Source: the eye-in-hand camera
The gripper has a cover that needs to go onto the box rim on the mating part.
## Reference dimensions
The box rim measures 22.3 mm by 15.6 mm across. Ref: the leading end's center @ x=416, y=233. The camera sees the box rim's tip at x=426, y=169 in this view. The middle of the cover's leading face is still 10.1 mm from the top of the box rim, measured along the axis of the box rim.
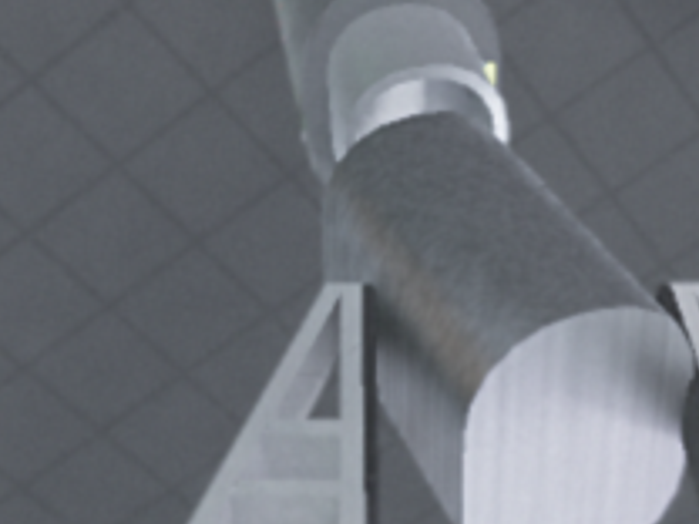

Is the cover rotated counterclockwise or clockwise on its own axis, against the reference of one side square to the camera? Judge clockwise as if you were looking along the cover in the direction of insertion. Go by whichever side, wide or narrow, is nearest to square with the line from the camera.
Clockwise
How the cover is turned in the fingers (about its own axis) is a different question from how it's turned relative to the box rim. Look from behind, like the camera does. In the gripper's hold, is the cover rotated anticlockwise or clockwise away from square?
It's rotated anticlockwise by 2 degrees.
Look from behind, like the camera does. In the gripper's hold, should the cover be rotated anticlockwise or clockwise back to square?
It should be rotated clockwise by 2 degrees.
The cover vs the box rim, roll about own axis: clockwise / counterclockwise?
Clockwise
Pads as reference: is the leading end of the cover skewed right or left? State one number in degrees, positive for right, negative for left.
-19
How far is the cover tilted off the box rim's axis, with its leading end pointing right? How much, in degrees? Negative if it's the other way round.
-12
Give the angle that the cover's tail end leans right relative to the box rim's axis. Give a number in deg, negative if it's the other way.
12
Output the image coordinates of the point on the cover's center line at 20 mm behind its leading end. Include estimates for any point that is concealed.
x=506, y=355
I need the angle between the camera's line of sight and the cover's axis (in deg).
38
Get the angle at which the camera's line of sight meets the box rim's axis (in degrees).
32
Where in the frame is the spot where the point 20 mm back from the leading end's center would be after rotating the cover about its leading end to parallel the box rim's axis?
x=458, y=366
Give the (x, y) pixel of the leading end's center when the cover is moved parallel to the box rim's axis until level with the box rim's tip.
x=398, y=178
